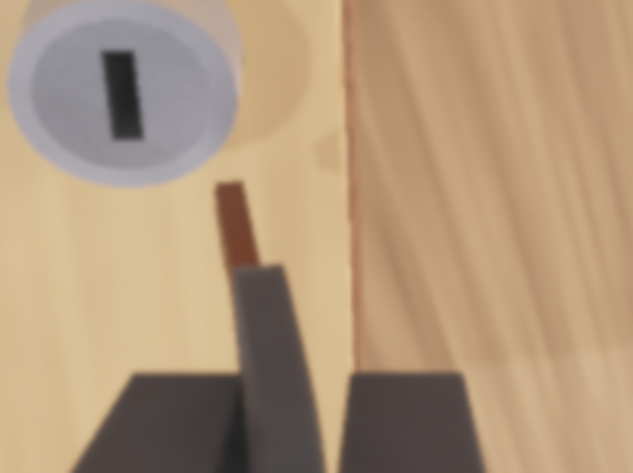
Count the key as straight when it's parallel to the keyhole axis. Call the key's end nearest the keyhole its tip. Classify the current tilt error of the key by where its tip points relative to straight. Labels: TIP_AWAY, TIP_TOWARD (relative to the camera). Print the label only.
TIP_AWAY

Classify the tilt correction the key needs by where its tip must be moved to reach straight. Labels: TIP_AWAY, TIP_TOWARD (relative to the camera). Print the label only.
TIP_TOWARD

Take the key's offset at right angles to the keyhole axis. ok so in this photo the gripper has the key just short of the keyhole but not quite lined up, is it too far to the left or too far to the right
too far to the right

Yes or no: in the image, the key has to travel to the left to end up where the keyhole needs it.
Yes

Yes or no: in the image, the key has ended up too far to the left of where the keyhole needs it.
No

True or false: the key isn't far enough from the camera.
False

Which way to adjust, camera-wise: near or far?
Near.

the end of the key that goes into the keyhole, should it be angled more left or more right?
right
